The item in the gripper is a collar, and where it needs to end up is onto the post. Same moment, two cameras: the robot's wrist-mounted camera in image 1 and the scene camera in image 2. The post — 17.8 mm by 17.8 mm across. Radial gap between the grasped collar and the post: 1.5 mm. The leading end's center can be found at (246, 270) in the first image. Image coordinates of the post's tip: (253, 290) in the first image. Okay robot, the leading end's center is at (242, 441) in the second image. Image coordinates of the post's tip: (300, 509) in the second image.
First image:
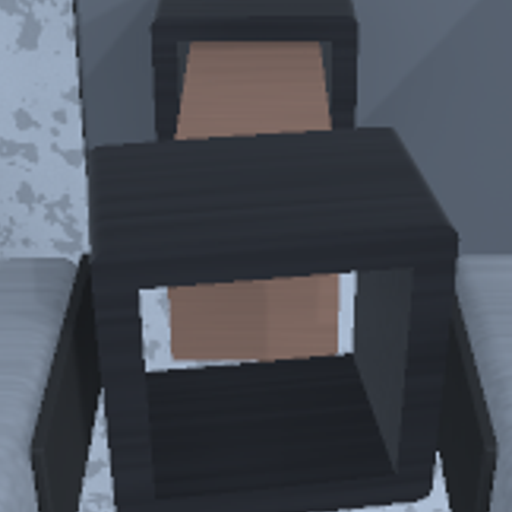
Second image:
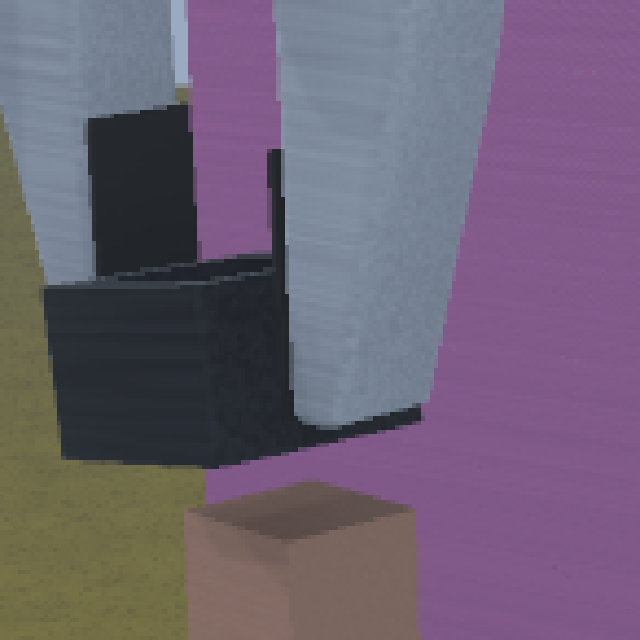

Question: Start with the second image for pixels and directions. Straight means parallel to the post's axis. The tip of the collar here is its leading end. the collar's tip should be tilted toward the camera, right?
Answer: no

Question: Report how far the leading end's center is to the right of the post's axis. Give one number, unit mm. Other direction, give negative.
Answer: -6

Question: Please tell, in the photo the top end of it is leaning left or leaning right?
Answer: left

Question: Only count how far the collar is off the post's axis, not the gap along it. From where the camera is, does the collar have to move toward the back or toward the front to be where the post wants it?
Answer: back
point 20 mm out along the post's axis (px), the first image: (252, 409)
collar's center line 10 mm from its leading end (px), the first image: (262, 331)
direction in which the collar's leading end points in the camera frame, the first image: [-0.13, -0.53, 0.83]
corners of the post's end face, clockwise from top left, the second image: (183, 510), (312, 479), (416, 508), (287, 542)
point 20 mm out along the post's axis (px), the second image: (294, 329)
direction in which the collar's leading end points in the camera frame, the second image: [0.10, 0.99, 0.11]
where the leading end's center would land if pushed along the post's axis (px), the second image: (245, 525)
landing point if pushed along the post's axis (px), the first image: (247, 223)

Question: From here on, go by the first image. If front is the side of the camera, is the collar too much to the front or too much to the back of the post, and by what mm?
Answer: Too much to the front, 8 mm.

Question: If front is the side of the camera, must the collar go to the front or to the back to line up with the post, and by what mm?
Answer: To the back, 8 mm.

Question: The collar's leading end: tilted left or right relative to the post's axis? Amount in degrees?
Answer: 8° left
